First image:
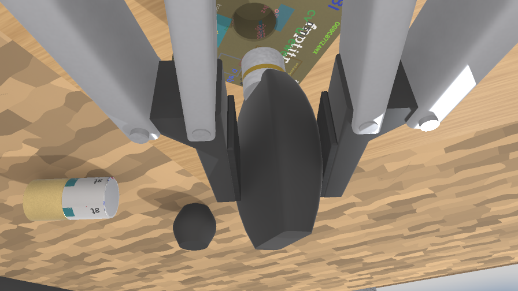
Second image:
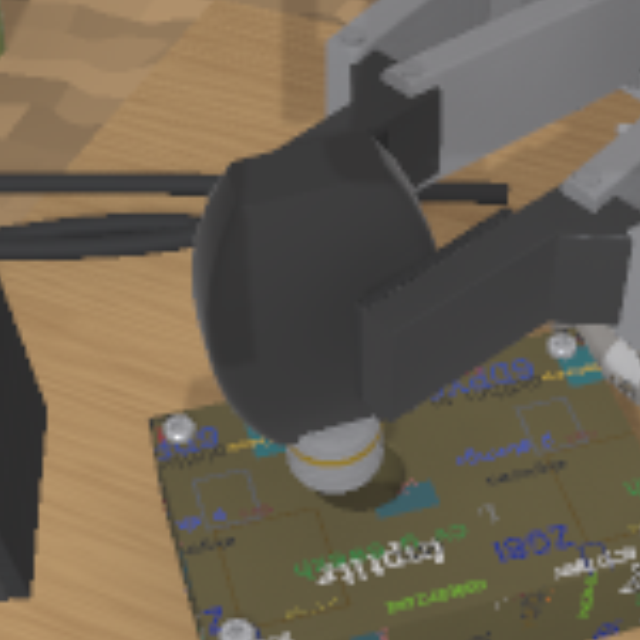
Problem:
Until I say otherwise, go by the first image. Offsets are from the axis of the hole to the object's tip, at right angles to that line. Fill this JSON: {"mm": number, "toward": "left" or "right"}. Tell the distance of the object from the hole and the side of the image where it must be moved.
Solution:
{"mm": 2.5, "toward": "left"}
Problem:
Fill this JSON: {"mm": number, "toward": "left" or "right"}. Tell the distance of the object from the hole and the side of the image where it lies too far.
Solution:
{"mm": 2.5, "toward": "right"}
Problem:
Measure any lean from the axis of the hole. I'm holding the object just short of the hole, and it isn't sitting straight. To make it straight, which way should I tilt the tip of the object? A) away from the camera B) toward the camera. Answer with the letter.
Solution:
A
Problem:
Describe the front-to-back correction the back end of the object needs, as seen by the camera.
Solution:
Leaning toward the camera
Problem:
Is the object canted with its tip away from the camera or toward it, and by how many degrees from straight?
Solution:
Tip toward the camera, 5.6°
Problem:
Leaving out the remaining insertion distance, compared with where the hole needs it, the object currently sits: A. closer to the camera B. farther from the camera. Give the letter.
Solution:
B
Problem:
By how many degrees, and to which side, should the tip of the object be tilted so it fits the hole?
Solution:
2.1° to the right
